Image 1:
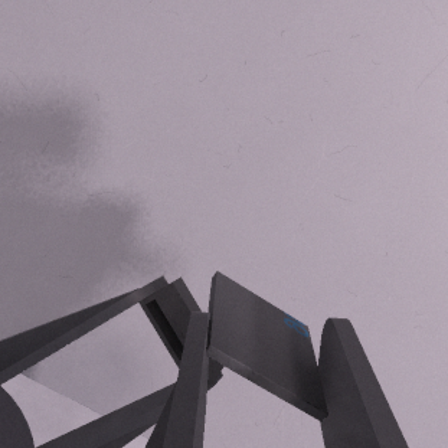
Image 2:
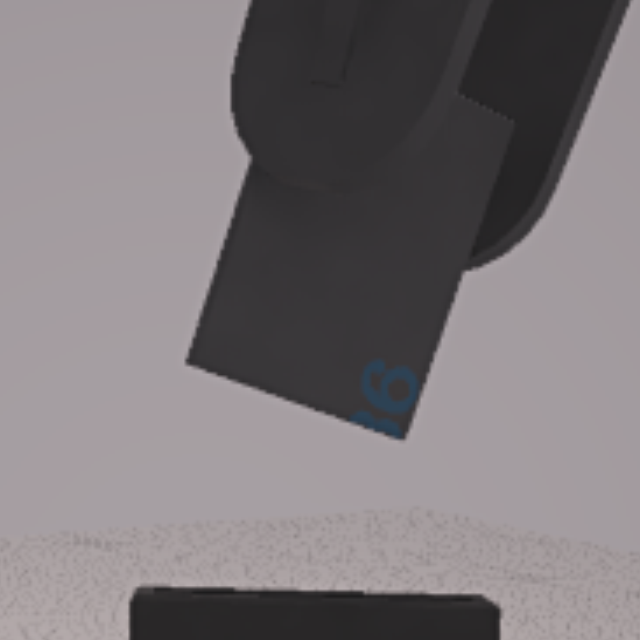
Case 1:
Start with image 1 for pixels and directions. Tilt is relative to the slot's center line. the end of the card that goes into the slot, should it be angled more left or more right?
right
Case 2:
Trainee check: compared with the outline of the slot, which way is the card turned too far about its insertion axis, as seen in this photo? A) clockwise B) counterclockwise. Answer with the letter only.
B
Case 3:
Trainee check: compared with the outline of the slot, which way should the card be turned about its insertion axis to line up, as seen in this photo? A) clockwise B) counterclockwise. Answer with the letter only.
A
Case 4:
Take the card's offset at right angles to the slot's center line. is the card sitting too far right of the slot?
yes
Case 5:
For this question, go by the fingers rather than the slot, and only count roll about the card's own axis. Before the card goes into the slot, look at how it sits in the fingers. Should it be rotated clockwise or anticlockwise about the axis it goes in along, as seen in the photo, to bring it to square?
It should be rotated anticlockwise.
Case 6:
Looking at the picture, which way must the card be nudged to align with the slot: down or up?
Down
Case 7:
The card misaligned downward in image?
No
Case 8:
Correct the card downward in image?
Yes
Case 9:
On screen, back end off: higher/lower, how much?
Lower, 14°
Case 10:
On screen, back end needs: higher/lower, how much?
Higher, 14°
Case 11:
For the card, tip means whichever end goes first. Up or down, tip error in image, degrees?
Up 14°
